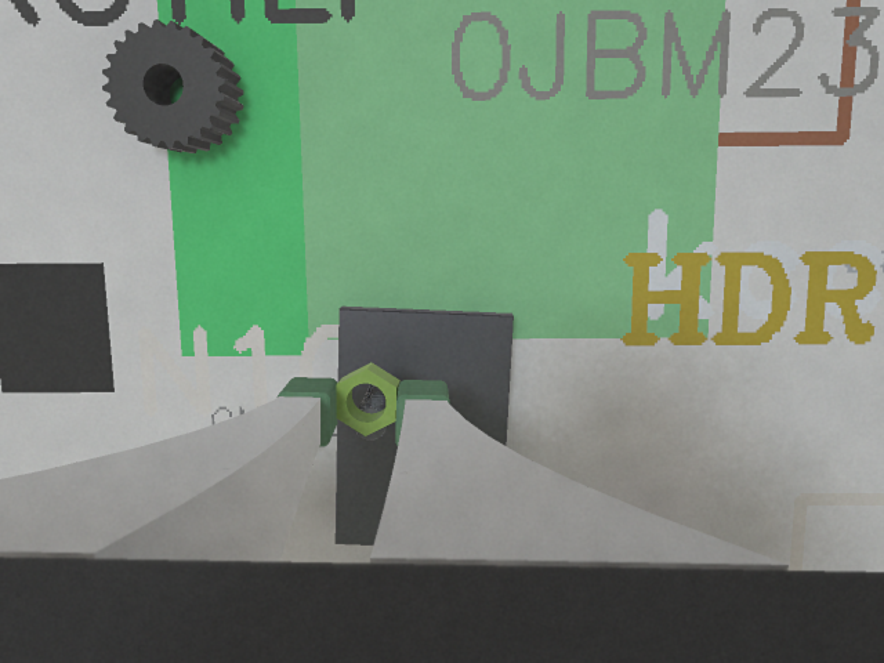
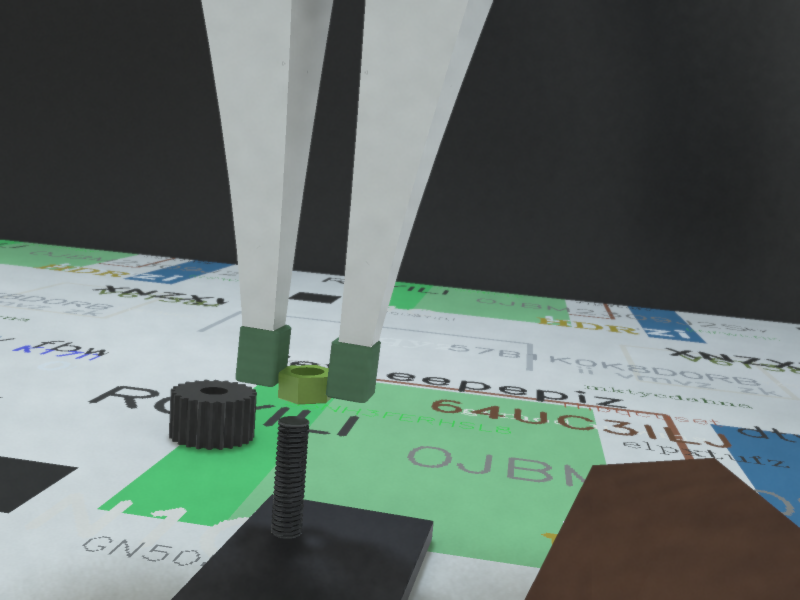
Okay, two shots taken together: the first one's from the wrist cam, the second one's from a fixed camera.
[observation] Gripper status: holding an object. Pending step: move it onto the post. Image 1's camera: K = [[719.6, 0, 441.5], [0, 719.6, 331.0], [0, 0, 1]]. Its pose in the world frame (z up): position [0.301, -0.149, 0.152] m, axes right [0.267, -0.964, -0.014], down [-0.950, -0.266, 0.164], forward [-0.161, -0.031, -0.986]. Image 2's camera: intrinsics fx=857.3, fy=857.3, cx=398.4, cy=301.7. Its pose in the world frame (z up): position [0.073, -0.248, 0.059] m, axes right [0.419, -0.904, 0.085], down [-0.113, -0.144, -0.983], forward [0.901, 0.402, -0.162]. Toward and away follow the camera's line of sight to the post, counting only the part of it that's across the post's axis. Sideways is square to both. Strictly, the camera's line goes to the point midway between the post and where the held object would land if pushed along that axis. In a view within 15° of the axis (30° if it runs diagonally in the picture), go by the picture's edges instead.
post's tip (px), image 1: (369, 424)
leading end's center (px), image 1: (371, 394)
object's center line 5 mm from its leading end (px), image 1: (367, 400)
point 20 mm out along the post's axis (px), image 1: (358, 453)
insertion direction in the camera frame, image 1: [0.01, -0.16, 0.99]
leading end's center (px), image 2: (306, 397)
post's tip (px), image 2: (293, 420)
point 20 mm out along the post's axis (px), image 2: (299, 341)
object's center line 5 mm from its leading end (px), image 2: (307, 378)
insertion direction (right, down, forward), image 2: [-0.08, 0.98, 0.16]
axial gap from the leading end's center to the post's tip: 3.9 mm
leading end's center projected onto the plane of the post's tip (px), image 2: (305, 412)
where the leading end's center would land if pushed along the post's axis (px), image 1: (372, 390)
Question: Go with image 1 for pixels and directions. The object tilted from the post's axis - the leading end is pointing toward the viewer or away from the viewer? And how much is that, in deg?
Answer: toward, 1.2°
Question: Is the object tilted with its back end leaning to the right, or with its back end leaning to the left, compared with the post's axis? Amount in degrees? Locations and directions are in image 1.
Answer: left, 1.9°
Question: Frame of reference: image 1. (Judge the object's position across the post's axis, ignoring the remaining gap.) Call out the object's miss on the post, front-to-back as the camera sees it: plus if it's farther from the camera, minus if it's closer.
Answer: -7.7 mm
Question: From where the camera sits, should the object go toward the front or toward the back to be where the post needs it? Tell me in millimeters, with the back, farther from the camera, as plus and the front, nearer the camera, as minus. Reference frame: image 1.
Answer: +7.7 mm
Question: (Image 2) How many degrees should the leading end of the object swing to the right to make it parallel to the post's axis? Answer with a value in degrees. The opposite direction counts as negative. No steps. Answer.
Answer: -2.3
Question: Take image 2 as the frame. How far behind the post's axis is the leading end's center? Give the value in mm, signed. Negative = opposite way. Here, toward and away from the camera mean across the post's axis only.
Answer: +7.5
